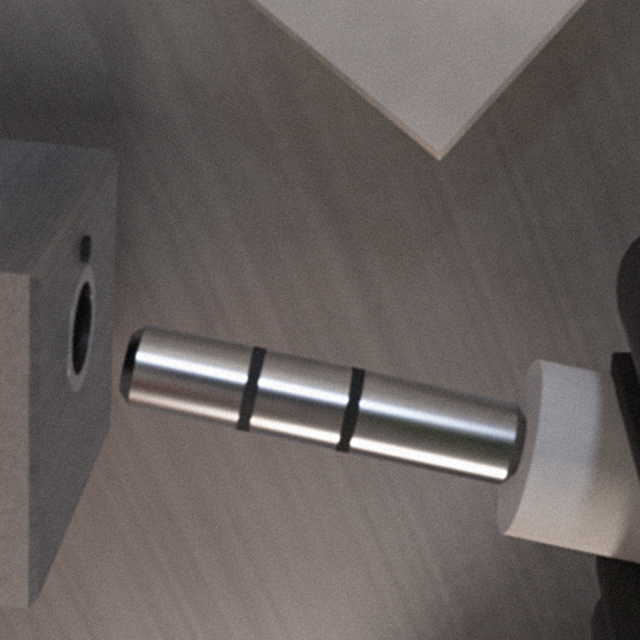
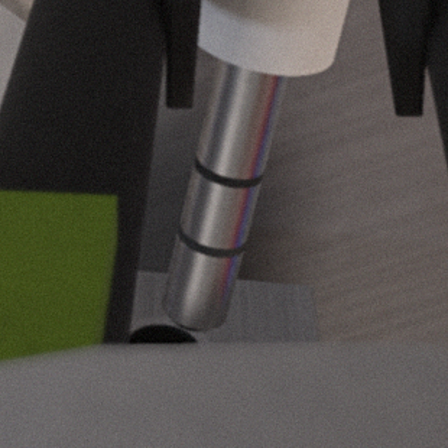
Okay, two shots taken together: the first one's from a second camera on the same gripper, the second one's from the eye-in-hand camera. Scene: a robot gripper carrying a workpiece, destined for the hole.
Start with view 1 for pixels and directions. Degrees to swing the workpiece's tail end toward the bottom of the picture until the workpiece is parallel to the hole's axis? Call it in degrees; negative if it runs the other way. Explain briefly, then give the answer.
Leading end at (126, 362)
30 mm back along its center line: (519, 446)
If it were straight, that would be at (529, 401)
The difference has a component of 46.2 px toward the bottom of the picture
At about 13.48 px/mm, that's 46.2 / 13.48 = 3.4 mm
Its tail end leans asin(3.4 / 30) = 7° that way, so its leading end points toward the top of the picture
Final answer: -7
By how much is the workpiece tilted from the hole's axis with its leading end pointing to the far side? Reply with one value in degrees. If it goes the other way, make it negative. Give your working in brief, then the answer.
If it were straight, the workpiece would be seen about 81° from end-on
It's seen about 85° from end-on
Its tail end leans 85 - 81 = 4° to the far side, so its leading end points to the near side
Final answer: -4
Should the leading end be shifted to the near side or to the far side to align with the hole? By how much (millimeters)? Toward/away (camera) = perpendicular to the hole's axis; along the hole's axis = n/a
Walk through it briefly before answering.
View 1: leading end at (126, 362), hole at (81, 328)
View 2: leading end at (191, 317), hole at (163, 345)
Let g be the gap along the axis, d the offset away from view 1's camera, and s the offset downward in view 1
s ≈ 2.2 mm
In view 1 it looks 3.5 mm out along the axis: 0.98 g + 0.18 d = 3.5
In view 2 it looks 2.5 mm across the axis (right is positive): 0.4 d + 0.92 s = 2.5
Solving: g = 3.4 mm, d = 1.2 mm
Final answer: near side, 1.2 mm
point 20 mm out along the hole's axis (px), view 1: (351, 354)
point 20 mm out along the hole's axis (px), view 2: (177, 164)
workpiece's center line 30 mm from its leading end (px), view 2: (259, 40)
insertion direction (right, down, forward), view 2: [-0.02, 0.93, 0.37]
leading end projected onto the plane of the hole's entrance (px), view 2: (189, 347)
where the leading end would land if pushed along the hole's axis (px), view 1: (81, 358)
